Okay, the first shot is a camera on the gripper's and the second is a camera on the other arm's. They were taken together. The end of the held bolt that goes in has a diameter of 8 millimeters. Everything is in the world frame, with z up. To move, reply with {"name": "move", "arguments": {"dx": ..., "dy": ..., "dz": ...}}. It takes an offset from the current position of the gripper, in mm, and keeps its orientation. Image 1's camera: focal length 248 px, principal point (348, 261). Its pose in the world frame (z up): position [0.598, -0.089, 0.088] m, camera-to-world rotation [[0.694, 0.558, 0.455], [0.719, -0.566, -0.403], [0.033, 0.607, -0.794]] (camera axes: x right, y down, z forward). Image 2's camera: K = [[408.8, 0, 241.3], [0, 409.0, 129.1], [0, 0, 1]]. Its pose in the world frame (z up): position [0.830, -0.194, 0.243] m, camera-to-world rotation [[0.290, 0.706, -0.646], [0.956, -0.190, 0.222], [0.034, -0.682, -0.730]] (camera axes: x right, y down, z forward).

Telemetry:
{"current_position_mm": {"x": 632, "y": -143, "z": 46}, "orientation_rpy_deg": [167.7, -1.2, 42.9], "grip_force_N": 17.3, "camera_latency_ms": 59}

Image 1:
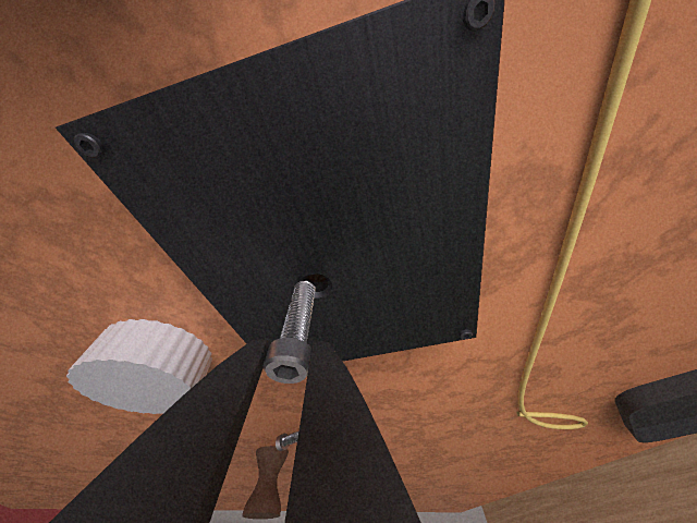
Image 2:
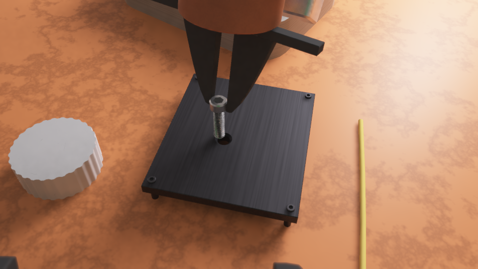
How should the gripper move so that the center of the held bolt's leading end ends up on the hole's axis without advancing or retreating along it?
{"name": "move", "arguments": {"dx": 3, "dy": 2, "dz": 0}}
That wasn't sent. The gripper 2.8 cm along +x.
{"name": "move", "arguments": {"dx": 28, "dy": 0, "dz": 0}}
